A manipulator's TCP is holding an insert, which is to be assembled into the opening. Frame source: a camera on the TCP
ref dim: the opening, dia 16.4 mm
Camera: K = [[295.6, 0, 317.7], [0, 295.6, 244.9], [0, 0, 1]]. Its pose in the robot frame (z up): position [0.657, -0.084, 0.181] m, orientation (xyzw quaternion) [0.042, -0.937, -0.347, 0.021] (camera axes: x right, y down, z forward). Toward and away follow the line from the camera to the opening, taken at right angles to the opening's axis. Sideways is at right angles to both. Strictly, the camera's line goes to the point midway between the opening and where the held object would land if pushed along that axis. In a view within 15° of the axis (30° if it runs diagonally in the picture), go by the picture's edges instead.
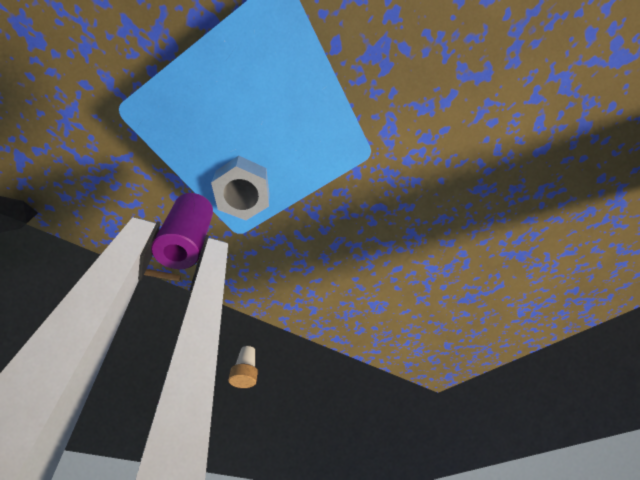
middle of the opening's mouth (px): [241, 195]
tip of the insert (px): [194, 209]
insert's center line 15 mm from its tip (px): [184, 231]
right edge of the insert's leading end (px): [212, 214]
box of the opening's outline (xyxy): [223, 179, 258, 209]
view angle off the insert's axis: 33 deg
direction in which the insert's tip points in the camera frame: [-0.12, -0.59, 0.80]
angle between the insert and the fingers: 11 deg
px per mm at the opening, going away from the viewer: 1.9
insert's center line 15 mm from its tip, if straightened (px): [184, 231]
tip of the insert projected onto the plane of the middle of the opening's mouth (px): [207, 177]
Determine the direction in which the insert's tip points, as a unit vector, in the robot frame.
[0.11, 0.08, -0.99]
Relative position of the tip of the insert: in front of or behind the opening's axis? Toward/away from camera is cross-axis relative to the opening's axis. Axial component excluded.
in front
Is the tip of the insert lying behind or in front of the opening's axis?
in front
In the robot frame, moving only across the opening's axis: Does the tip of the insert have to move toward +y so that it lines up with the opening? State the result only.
yes
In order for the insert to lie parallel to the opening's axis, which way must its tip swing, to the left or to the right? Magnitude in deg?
0 deg
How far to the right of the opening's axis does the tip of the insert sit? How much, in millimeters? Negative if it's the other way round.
-16.3
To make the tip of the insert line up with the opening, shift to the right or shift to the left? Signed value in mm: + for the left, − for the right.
-16.3
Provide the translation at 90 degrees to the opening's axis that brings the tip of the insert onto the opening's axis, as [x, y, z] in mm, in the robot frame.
[-14.2, 8.5, -0.9]
